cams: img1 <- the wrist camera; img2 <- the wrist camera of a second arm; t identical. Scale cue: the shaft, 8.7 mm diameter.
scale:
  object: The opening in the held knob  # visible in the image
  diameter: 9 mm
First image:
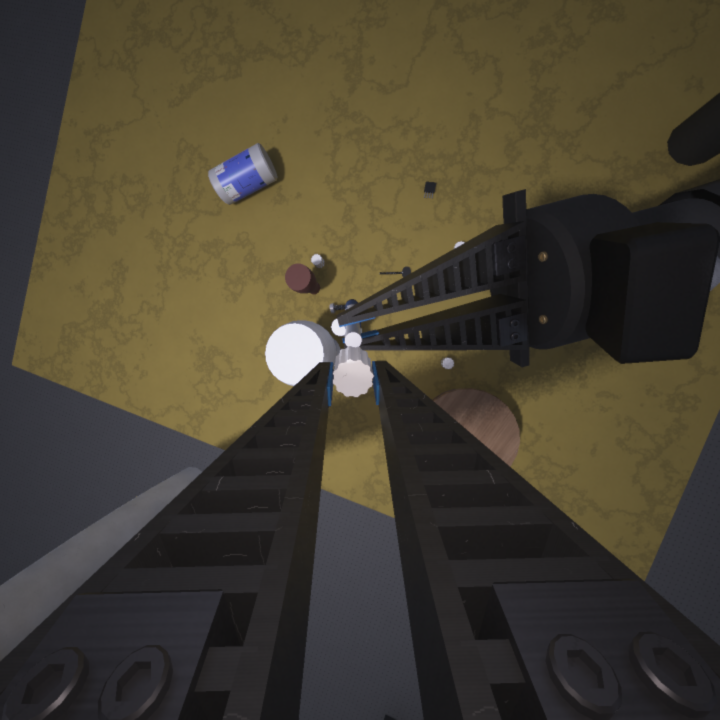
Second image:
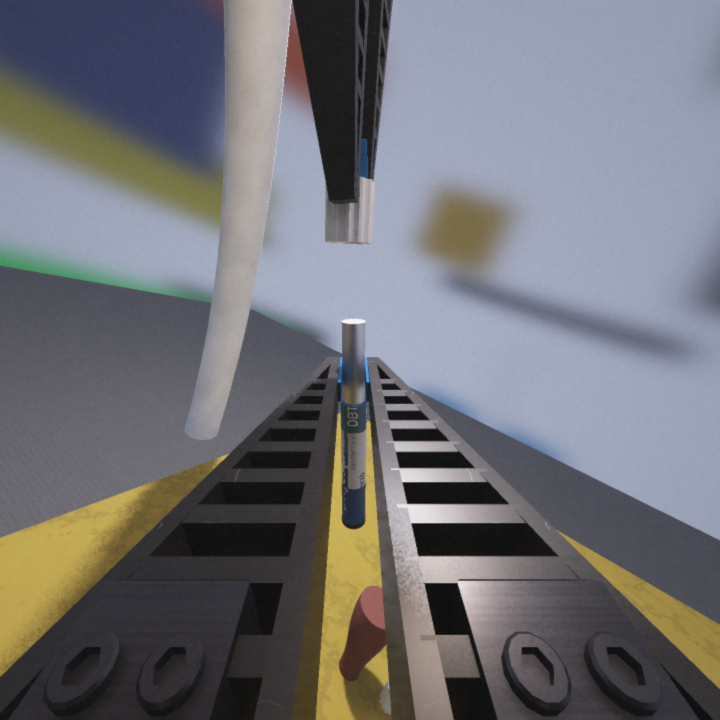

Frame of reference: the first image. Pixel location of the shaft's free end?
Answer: (353, 340)

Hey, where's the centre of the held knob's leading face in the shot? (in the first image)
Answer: (352, 362)

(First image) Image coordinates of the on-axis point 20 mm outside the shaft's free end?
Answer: (353, 353)

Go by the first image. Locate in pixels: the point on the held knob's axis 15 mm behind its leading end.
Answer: (352, 375)

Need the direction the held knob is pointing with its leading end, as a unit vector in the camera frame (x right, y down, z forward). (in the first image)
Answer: [-0.01, -0.33, 0.94]

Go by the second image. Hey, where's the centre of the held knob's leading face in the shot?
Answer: (348, 242)

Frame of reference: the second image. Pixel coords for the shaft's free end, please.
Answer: (353, 321)

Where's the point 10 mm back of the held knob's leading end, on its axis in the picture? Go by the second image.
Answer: (349, 210)

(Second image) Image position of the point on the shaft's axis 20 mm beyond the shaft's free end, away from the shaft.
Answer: (353, 263)

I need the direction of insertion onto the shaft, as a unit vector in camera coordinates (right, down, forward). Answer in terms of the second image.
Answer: [0.00, 0.95, 0.31]

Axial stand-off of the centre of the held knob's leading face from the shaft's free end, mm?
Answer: 26.7 mm

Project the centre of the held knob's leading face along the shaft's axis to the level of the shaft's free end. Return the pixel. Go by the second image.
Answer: (348, 320)

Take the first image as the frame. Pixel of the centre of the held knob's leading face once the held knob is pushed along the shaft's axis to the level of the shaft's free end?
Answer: (352, 343)

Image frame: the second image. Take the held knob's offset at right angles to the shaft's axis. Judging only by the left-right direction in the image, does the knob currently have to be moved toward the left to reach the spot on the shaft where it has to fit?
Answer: No

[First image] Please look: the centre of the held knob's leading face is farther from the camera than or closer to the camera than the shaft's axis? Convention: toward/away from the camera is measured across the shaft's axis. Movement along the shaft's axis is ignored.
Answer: Farther

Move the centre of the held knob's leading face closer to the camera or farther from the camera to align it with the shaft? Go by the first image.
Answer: Closer
